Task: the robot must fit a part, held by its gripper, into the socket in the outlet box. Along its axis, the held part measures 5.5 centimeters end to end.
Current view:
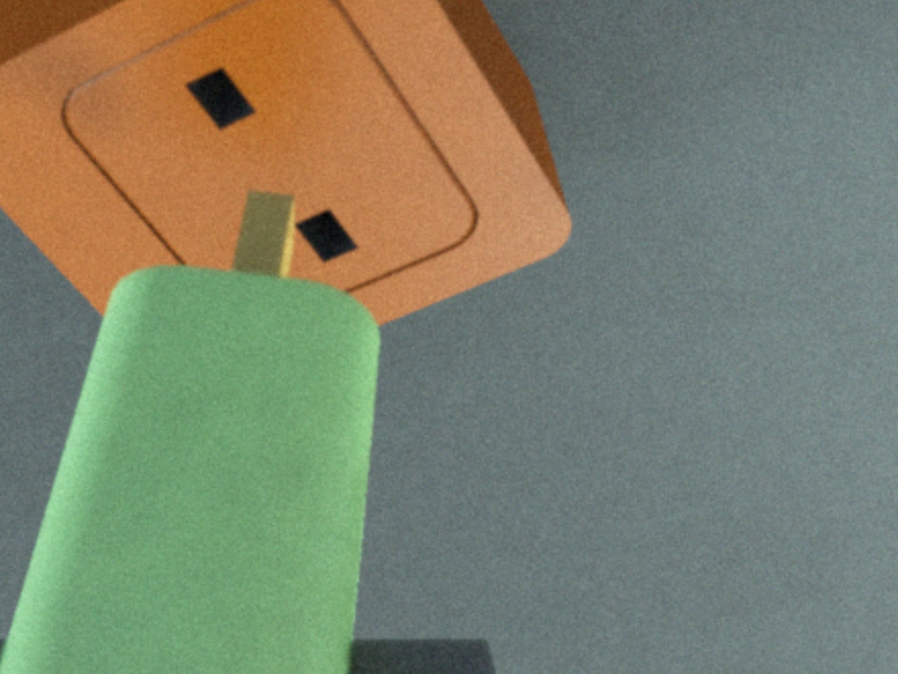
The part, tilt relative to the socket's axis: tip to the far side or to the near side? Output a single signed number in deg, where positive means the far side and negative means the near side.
-4.7
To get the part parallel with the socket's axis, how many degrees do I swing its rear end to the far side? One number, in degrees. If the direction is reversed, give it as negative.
-4.7
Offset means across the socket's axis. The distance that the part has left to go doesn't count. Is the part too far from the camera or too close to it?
Too close to the camera, by 1 mm.
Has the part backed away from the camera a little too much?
No
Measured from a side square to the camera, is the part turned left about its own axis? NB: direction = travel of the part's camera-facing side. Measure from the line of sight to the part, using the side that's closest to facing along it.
yes
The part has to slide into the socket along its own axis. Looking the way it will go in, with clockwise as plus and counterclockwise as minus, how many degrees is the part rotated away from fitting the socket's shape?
+31.1°
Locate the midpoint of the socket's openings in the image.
(275, 170)
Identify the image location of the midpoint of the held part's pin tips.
(271, 294)
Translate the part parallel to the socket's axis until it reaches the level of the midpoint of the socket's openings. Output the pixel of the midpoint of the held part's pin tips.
(268, 162)
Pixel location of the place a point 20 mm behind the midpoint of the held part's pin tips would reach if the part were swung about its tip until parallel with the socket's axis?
(274, 472)
